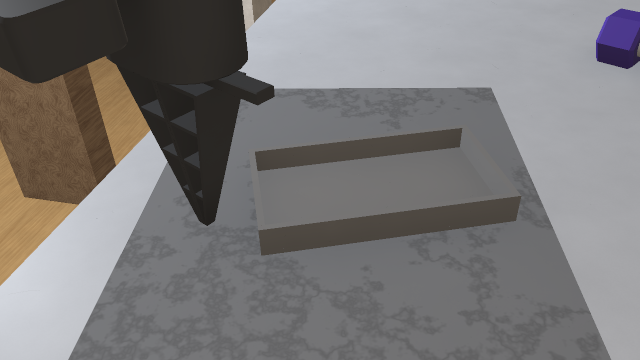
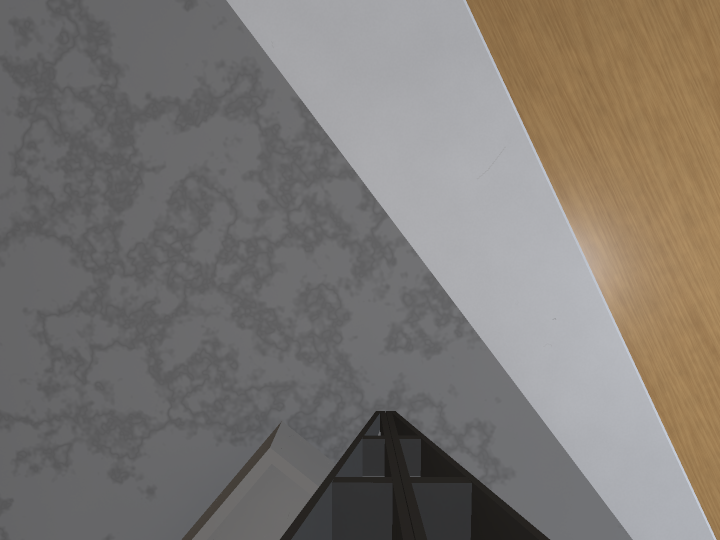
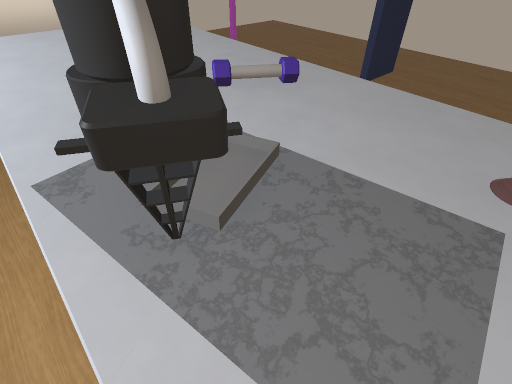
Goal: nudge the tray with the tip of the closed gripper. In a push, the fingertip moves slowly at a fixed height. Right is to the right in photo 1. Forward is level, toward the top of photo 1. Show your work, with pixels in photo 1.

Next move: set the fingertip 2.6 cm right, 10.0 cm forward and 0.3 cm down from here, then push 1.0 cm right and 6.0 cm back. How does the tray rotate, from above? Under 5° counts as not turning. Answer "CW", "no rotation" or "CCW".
Center of mass: [374, 188]
Path: [264, 137] to [272, 184]
Looking along the push, its line passes 6.3 cm right of the center of mass.
Pushing on the right turns it counterclockwise.
Answer: CCW
